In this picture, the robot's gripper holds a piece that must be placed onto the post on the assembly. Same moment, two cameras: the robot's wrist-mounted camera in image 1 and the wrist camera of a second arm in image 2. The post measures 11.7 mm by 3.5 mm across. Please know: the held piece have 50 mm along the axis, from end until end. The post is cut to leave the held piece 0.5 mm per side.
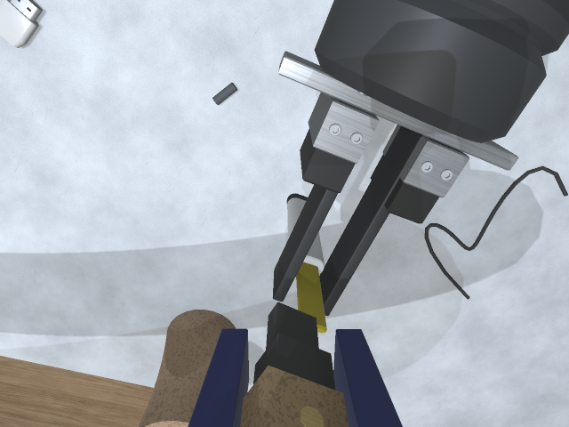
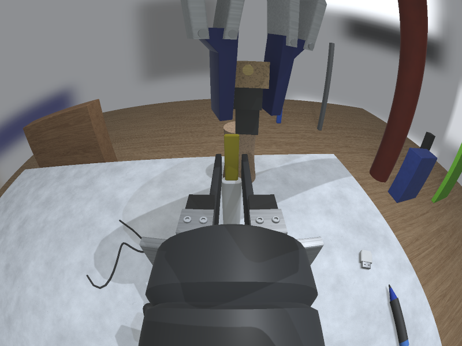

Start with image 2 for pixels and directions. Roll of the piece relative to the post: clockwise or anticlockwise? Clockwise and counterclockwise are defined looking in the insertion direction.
Clockwise

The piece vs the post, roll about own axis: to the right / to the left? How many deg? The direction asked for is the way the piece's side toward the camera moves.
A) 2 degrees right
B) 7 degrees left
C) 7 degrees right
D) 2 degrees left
B

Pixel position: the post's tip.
[231, 134]

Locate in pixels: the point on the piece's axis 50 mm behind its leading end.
[248, 62]

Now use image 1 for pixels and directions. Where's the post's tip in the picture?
[313, 328]

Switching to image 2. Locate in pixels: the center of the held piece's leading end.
[246, 132]

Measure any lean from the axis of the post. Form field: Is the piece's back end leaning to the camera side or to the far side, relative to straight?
The back end leans 2° to the far side.

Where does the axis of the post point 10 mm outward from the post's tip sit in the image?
[231, 121]

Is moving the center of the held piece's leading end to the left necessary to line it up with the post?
Yes

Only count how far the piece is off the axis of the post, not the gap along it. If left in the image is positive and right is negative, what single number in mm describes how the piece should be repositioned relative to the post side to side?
+11 mm

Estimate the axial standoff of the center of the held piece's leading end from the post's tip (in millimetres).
4 mm

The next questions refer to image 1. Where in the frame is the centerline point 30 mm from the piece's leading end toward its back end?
[292, 389]

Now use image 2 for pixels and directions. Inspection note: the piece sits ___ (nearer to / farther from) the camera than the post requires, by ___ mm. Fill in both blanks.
Nearer to, 5 mm

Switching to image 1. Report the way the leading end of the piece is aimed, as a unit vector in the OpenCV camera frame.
[0.01, -0.48, 0.88]

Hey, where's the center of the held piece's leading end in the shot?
[292, 316]

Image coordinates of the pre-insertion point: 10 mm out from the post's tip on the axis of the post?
[314, 348]

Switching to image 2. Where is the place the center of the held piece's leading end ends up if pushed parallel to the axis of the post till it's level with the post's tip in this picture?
[246, 137]

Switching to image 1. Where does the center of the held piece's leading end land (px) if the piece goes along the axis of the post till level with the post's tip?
[292, 309]

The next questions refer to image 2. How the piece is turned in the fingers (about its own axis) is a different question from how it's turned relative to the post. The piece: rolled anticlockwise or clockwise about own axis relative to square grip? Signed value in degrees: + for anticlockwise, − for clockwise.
-28
